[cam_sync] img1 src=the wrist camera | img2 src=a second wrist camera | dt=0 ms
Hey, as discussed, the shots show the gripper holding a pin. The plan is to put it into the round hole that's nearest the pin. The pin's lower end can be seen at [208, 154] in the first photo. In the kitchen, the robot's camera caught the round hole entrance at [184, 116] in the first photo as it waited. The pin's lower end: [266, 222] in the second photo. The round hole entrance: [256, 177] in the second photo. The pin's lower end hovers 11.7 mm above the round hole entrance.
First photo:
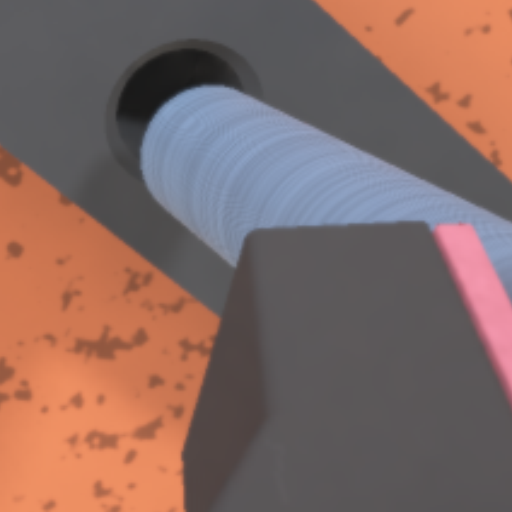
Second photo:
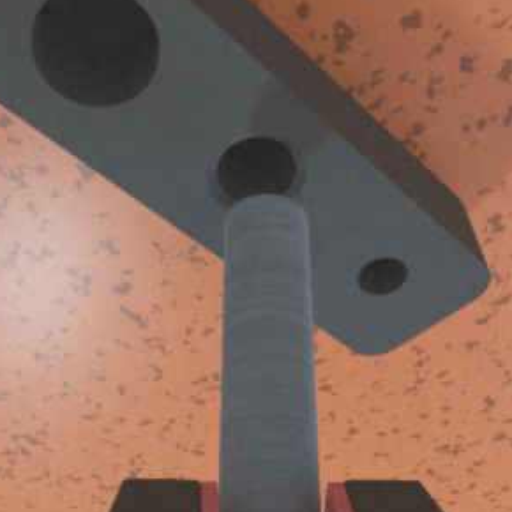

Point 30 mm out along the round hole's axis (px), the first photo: [277, 248]
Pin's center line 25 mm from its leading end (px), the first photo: [312, 222]
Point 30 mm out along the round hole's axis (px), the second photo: [269, 295]
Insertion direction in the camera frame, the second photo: [0.01, -0.74, 0.67]
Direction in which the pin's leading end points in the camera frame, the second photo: [0.05, -0.86, 0.51]
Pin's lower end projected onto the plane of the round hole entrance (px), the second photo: [261, 180]
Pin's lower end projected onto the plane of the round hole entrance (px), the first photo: [177, 109]
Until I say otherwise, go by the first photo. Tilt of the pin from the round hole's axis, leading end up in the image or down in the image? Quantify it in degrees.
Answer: Down, 11.4 degrees
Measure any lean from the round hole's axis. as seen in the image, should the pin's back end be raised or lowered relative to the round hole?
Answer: it should be lowered.
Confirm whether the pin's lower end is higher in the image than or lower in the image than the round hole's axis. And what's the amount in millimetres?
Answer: Higher, 0.8 mm
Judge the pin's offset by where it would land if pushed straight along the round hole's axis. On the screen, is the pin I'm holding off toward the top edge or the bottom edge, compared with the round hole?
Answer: top
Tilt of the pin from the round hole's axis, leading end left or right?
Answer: Left
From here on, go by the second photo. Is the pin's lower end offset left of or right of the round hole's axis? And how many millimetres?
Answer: Right, 0.7 mm
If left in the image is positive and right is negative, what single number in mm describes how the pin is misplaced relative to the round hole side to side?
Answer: -0.7 mm
